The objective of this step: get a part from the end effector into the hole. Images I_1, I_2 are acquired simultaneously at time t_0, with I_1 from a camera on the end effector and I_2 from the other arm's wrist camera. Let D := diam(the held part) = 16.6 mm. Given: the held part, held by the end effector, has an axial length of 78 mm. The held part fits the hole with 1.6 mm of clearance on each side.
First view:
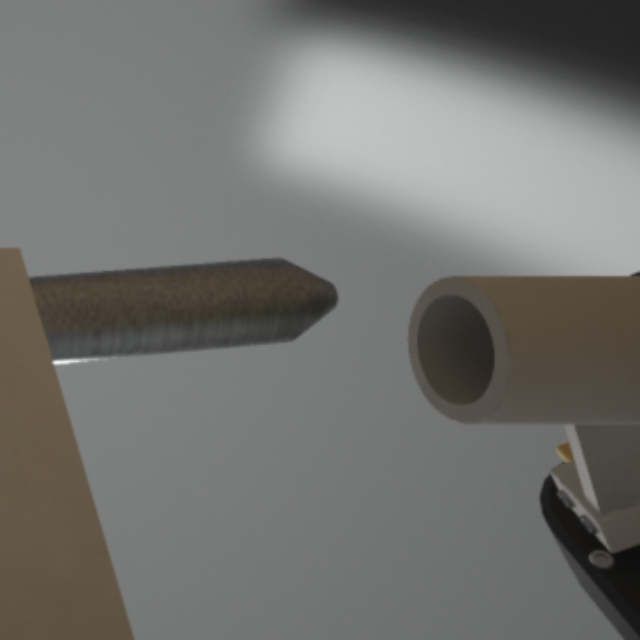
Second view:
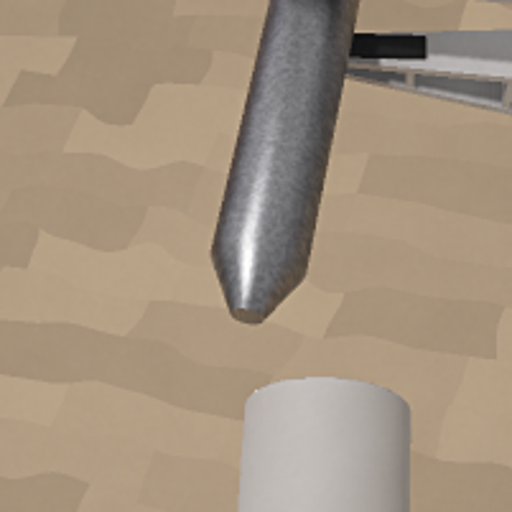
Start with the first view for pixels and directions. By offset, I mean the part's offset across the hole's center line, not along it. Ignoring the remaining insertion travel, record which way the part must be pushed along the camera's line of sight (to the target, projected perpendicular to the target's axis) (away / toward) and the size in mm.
Toward, 10 mm
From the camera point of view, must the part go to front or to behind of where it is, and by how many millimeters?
To front, 10 mm
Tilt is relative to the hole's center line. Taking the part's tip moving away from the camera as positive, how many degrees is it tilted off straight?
6°
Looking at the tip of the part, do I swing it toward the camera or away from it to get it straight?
Toward
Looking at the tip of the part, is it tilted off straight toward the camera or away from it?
Away
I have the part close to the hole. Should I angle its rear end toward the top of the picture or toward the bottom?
Top
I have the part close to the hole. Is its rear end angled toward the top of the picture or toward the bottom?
Bottom
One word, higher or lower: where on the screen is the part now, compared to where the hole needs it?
higher
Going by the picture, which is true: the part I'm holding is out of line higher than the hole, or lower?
higher
